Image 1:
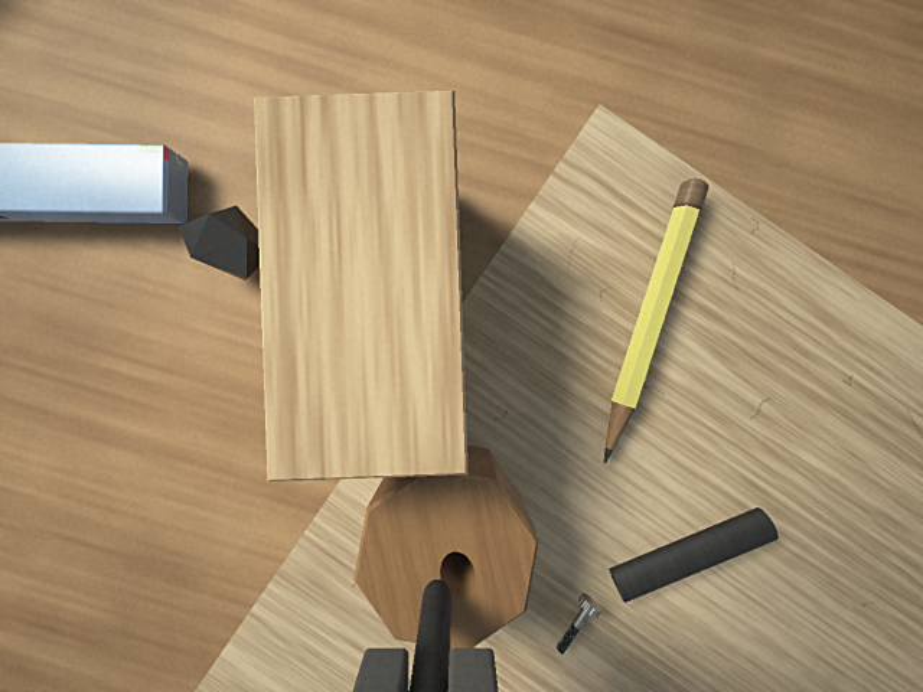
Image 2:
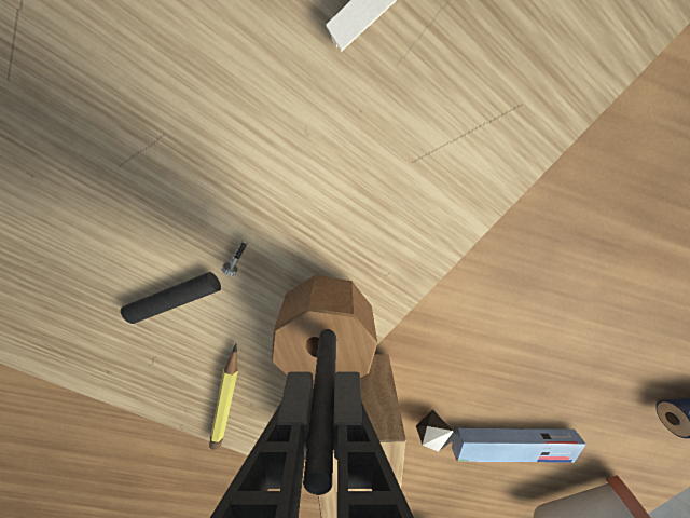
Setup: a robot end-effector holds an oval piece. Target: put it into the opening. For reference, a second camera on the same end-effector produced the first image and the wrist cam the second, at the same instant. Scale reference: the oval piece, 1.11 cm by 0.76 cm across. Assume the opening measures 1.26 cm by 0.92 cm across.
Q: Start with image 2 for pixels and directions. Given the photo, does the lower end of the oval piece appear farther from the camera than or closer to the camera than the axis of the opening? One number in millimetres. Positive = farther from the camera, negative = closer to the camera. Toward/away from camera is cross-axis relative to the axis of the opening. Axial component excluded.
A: -6.4
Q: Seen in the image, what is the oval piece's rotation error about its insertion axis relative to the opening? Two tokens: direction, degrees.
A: clockwise 12
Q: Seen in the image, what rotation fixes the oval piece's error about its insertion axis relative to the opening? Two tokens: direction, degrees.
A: anticlockwise 12
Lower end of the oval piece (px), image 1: (436, 600)
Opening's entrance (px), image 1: (457, 575)
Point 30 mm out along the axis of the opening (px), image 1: (457, 680)
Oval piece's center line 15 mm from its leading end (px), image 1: (432, 648)
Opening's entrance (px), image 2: (316, 347)
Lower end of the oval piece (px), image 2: (327, 339)
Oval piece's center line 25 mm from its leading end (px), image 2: (324, 388)
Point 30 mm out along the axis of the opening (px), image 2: (308, 410)
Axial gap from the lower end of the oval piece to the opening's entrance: 1.1 mm
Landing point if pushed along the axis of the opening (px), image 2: (328, 337)
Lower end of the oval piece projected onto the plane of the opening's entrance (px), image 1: (437, 597)
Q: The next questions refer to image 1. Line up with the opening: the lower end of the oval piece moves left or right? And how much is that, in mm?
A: 5.1 mm right
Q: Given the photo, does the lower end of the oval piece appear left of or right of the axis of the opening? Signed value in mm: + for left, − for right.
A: 5.1
